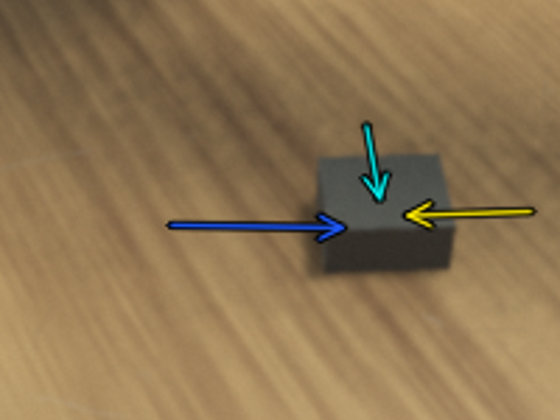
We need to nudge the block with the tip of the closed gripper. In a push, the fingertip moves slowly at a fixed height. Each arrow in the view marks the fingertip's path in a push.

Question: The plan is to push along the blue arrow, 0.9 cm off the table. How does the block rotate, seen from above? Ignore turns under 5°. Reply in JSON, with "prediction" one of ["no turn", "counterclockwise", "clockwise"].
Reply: {"prediction": "counterclockwise"}
